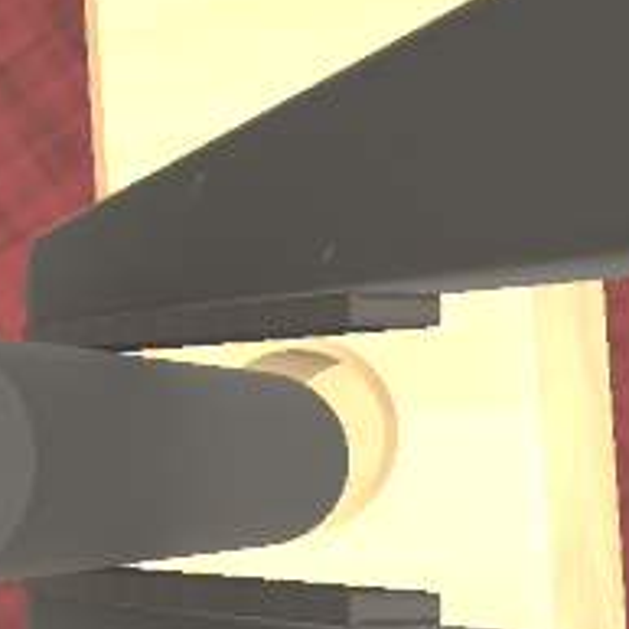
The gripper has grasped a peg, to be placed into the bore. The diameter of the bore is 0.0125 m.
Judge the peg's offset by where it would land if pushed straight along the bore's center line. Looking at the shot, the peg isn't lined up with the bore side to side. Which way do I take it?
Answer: Left
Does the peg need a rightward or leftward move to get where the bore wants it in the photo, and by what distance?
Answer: Leftward, 1 mm
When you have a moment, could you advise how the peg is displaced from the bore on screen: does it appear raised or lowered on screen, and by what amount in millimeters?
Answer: Lowered, 2 mm
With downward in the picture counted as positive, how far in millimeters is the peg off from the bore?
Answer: +2 mm
